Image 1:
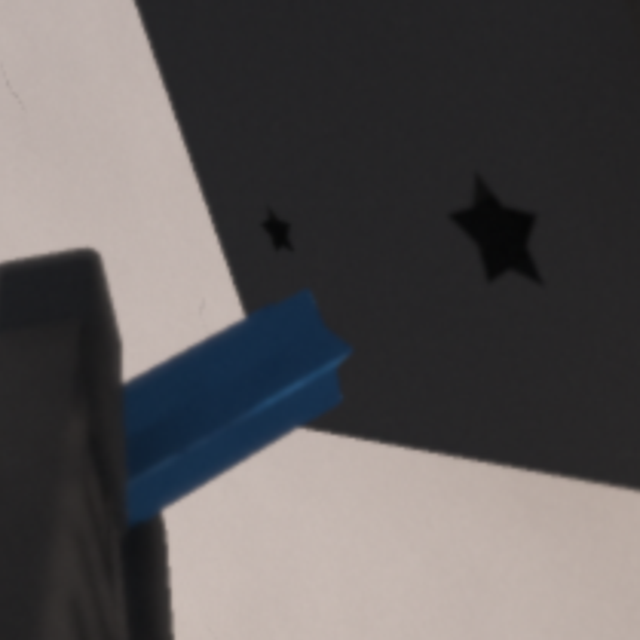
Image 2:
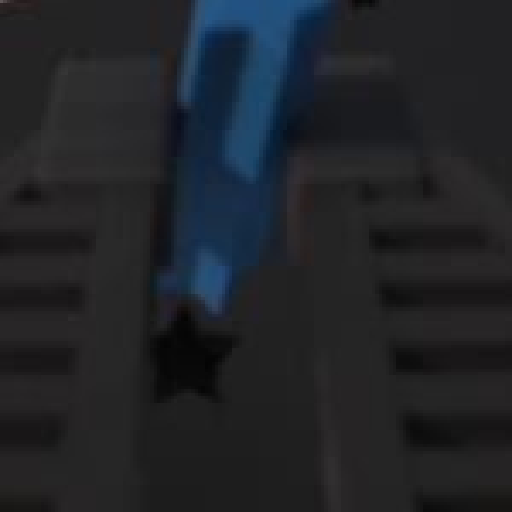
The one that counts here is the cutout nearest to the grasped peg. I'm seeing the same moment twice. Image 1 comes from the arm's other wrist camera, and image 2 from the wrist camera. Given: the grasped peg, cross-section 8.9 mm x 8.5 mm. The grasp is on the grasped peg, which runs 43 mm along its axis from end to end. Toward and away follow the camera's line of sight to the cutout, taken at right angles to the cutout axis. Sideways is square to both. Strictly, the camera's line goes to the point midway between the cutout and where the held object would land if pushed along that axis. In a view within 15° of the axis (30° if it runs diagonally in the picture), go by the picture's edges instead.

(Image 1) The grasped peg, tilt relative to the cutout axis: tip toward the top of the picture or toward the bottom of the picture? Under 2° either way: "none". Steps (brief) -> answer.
Tip at [313, 342]
10 mm back along its center line: [212, 399]
If it were straight, that would be at [211, 402]
The difference has a component of 1.5 px toward the top of the picture
At about 14.6 px/mm, that's 1.5 / 14.6 = 0.1 mm
Its back end leans asin(0.1 / 10) = 1° that way, so its tip points toward the bottom of the picture
Answer: none

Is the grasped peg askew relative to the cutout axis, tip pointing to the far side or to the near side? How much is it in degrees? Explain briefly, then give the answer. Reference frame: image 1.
Tip at [313, 342]
10 mm back along its center line: [212, 399]
If it were straight, that would be at [211, 402]
The difference has a component of 2.8 px to the near side
At about 6.5 px/mm, that's 2.8 / 6.5 = 0.4 mm
Its back end leans asin(0.4 / 10) = 2° that way, so its tip points to the far side
Answer: 2° to the far side

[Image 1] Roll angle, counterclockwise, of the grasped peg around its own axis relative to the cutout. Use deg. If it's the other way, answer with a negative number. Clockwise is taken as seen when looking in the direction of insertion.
-21
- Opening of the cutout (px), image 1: [497, 234]
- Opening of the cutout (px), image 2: [186, 357]
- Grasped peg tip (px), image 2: [200, 261]
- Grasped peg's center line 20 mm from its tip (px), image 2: [225, 153]
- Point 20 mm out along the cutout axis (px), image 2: [199, 264]
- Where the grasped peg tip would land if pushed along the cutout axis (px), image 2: [186, 357]
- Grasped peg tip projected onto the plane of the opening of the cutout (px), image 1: [497, 233]
